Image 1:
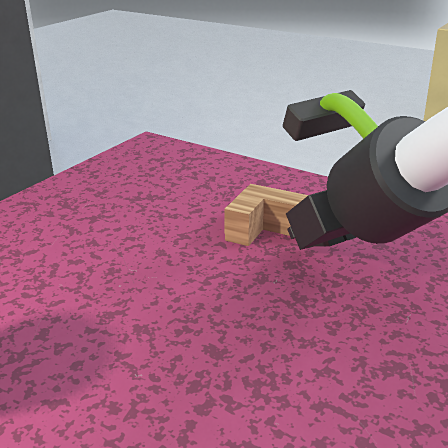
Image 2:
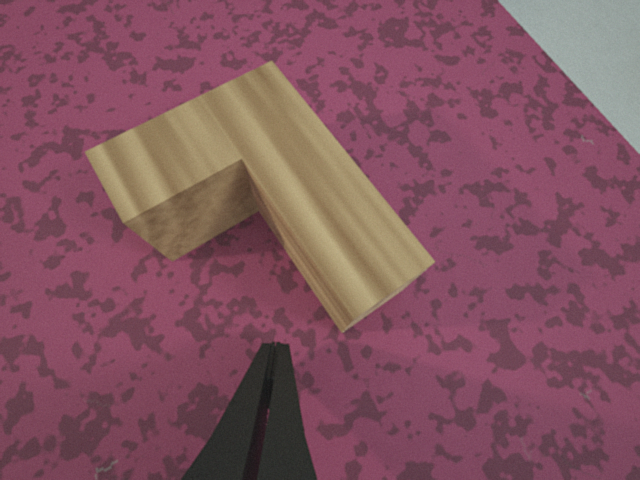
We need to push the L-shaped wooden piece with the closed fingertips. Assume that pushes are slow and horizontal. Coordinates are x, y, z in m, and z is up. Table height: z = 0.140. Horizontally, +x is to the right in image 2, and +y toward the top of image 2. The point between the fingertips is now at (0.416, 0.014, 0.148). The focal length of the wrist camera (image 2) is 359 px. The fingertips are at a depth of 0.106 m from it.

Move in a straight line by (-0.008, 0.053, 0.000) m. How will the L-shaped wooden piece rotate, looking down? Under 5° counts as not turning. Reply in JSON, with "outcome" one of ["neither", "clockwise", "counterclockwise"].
{"outcome": "neither"}
